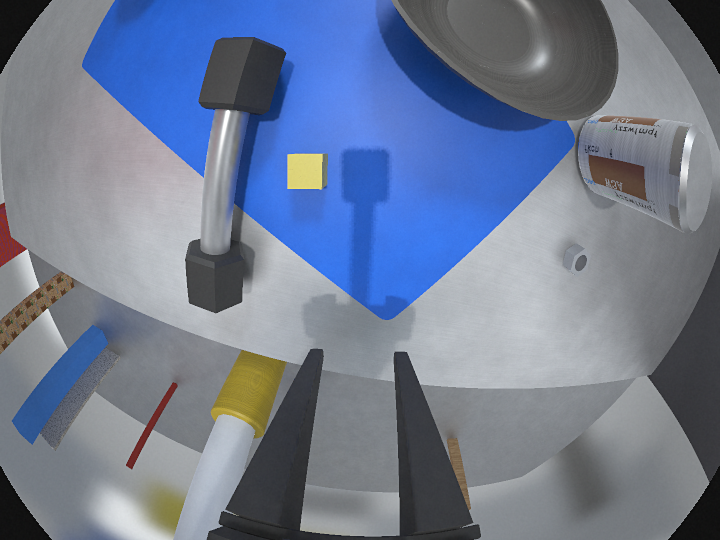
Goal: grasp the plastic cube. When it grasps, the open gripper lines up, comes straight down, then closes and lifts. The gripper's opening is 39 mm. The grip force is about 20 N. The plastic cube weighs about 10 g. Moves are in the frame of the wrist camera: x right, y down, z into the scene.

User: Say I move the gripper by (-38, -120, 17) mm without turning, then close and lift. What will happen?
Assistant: It's held firmly, and lifts cleanly.

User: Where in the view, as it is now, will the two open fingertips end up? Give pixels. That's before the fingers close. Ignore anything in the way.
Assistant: (273, 159) and (330, 156)
